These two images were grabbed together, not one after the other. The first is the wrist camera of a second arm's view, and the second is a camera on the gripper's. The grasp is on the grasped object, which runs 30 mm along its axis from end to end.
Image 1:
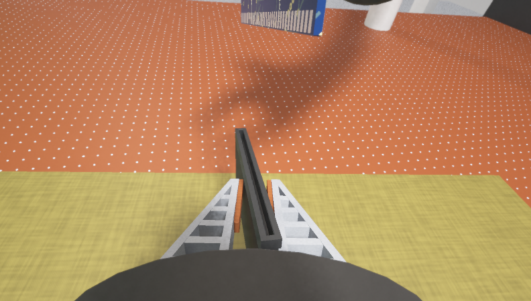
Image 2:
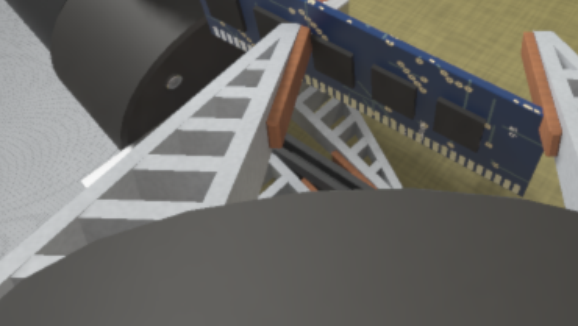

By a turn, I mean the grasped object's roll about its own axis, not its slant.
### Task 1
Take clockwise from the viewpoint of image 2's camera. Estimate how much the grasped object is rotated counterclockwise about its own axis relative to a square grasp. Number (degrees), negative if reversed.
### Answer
-27

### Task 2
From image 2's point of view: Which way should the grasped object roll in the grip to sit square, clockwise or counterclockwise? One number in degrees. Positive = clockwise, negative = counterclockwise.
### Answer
-27

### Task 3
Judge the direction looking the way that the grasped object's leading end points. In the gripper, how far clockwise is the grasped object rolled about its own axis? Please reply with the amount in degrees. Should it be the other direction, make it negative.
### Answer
27

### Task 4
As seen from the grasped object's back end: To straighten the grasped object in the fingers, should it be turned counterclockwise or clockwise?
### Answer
Counterclockwise
